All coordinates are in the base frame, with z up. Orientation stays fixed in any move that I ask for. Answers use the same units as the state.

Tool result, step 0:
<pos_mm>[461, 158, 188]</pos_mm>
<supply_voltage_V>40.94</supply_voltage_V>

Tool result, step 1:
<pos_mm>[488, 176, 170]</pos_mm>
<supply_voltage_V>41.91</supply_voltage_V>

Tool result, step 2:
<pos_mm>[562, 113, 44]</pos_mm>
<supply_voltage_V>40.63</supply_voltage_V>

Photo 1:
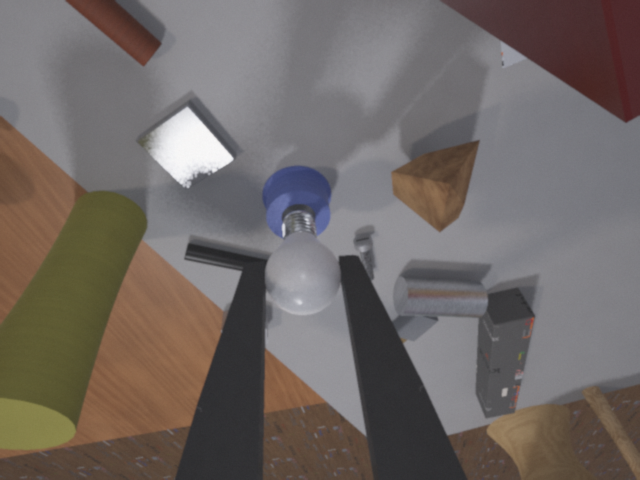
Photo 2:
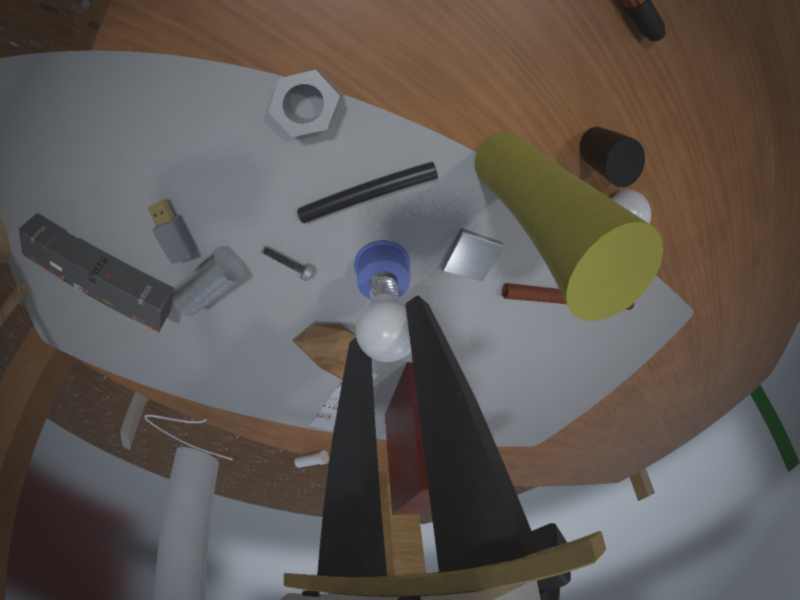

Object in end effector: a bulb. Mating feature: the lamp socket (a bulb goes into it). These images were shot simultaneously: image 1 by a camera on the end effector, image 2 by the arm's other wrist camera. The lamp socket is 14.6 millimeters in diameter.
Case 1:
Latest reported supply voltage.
40.63 V
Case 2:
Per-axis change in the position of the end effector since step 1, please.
[74, -63, -126]
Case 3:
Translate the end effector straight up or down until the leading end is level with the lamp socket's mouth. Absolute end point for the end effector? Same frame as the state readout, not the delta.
[562, 113, 41]
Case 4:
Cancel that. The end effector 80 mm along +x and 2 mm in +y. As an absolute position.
[642, 115, 44]
